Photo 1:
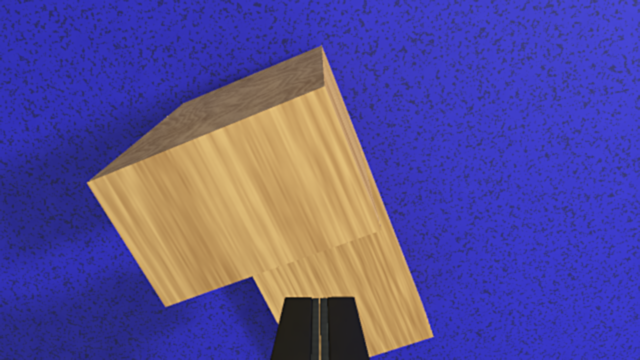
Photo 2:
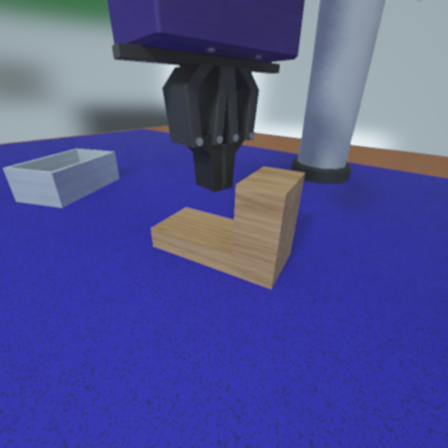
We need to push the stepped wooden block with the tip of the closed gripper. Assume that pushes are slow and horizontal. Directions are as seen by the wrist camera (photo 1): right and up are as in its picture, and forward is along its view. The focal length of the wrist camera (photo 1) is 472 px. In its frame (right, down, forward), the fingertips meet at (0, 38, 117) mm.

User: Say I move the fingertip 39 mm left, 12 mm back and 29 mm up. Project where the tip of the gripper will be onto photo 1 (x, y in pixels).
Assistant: (143, 223)

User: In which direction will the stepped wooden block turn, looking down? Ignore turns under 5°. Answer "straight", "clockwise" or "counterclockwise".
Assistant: clockwise

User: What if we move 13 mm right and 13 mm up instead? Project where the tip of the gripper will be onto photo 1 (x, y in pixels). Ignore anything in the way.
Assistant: (374, 282)

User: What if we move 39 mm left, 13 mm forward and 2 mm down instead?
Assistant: (177, 327)
